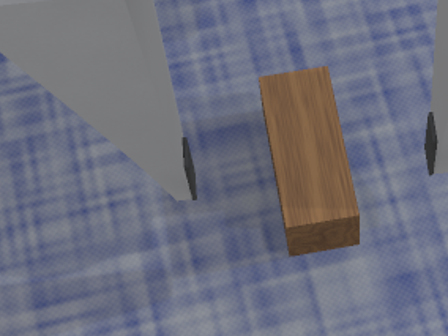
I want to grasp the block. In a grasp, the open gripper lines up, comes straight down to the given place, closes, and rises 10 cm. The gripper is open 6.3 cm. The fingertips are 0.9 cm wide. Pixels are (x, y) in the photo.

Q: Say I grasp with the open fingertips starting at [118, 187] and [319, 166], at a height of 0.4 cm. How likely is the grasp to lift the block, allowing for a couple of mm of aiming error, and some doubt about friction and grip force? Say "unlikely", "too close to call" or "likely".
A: unlikely
